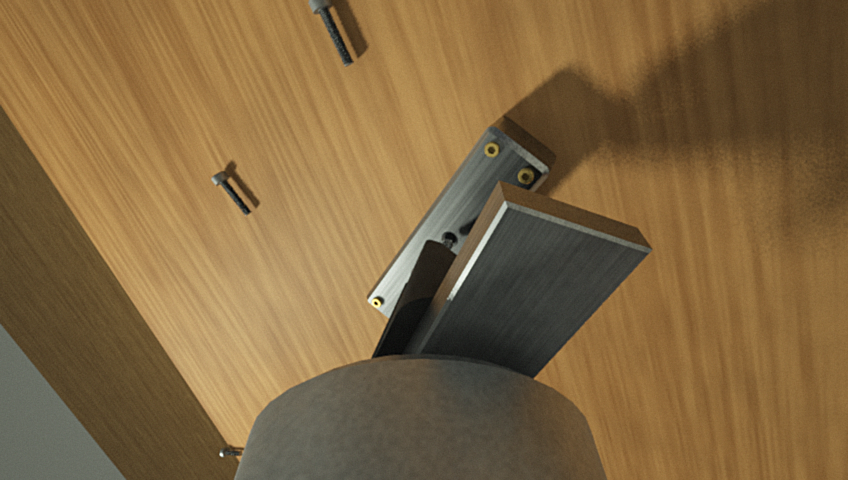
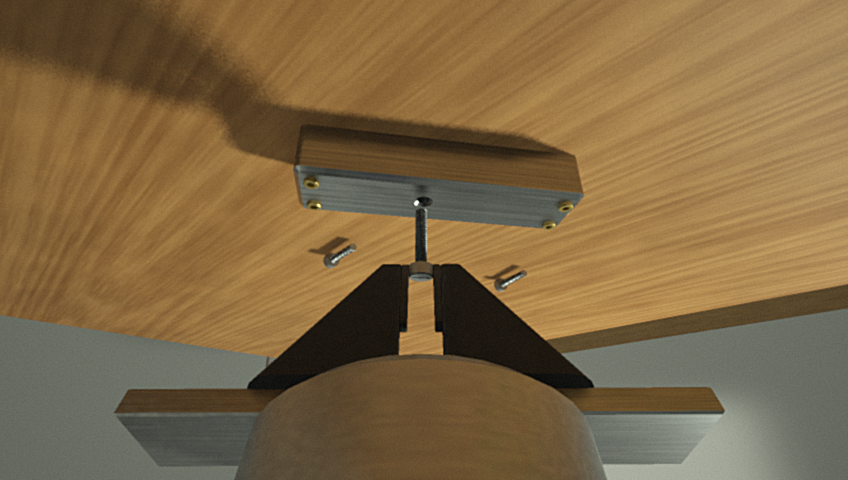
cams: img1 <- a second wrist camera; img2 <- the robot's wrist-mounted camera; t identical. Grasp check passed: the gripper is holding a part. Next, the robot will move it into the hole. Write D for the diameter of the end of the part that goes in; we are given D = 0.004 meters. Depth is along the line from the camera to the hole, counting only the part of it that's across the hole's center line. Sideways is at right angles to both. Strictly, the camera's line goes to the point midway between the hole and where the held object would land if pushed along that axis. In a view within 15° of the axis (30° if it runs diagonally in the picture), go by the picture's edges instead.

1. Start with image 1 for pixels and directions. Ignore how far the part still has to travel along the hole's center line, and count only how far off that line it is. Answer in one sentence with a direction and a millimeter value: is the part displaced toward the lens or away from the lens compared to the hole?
It is displaced 0.8 mm toward the lens.

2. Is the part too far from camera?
No
